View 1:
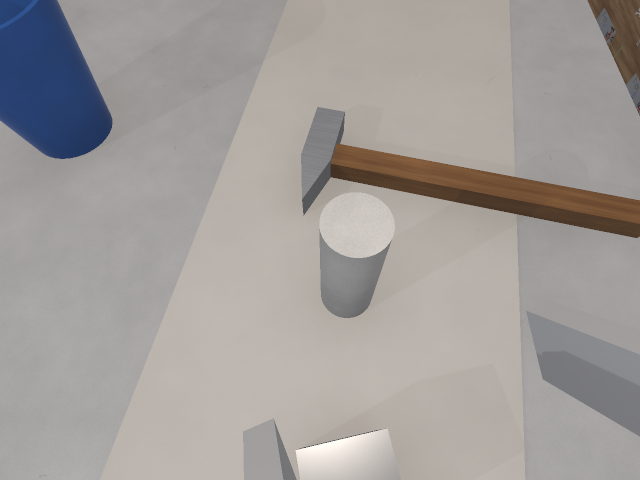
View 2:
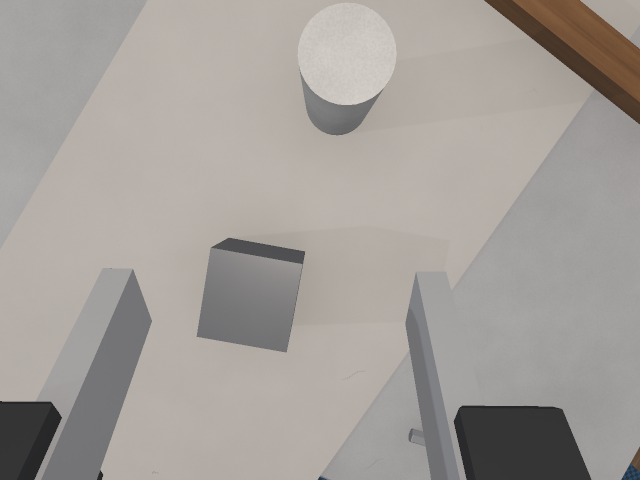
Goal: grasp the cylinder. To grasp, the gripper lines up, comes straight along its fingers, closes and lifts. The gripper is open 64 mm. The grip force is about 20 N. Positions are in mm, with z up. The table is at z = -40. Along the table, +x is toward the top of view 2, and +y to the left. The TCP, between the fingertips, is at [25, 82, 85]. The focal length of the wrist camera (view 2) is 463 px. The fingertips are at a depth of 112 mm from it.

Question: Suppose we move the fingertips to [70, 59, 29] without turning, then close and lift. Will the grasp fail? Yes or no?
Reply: Yes

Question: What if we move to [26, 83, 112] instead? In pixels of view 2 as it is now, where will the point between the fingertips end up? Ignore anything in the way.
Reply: [258, 321]

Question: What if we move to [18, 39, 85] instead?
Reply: [454, 322]

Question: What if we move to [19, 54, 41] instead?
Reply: [372, 280]

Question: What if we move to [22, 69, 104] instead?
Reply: [335, 328]
